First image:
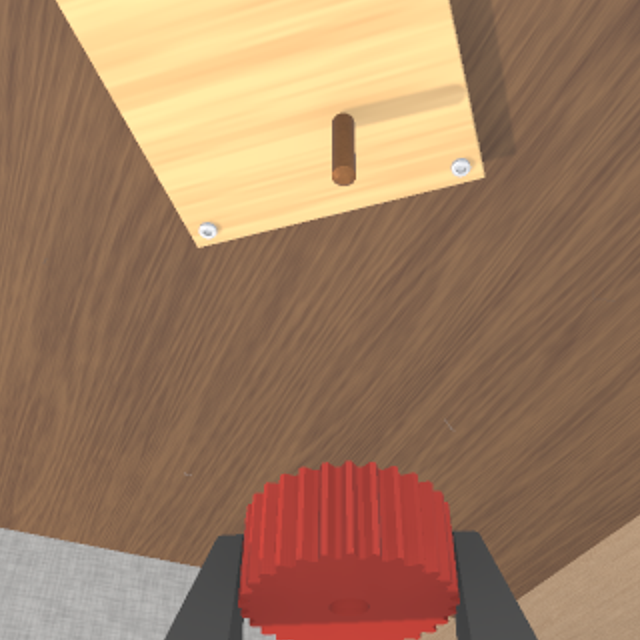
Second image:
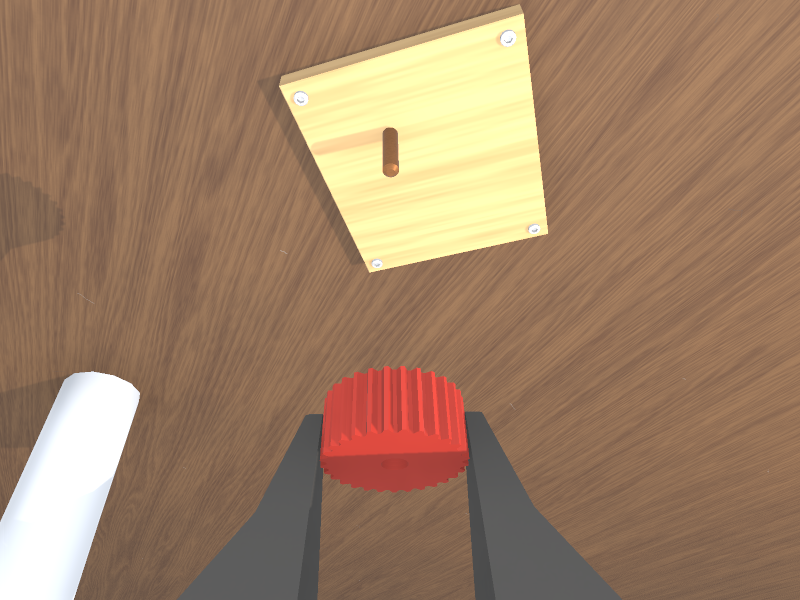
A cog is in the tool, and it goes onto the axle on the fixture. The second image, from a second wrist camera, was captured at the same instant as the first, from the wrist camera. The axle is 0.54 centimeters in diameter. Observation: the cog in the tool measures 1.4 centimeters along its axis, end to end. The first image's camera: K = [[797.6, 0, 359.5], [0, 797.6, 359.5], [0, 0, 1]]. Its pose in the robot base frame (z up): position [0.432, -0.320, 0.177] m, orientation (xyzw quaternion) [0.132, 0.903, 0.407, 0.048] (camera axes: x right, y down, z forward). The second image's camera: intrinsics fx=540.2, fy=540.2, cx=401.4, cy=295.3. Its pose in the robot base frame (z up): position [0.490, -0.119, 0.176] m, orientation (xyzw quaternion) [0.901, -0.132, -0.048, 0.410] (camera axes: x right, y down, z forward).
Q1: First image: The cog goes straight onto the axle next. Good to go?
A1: Yes. It's lined up and straight, so slide it straight on.
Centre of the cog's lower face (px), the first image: (348, 519)
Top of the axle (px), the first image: (343, 179)
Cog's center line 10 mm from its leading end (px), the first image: (349, 582)
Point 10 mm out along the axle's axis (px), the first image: (344, 208)
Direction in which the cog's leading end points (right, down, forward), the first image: [-0.02, -0.74, 0.67]
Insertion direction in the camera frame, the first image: [-0.02, -0.75, 0.66]
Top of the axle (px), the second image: (390, 172)
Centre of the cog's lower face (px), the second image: (393, 404)
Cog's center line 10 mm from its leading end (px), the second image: (394, 447)
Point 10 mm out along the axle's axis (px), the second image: (391, 192)
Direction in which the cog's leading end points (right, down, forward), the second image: [-0.02, -0.76, 0.65]
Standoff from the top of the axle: 0.0843 m
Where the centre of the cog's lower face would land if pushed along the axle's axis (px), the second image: (390, 172)
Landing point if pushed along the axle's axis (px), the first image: (343, 179)
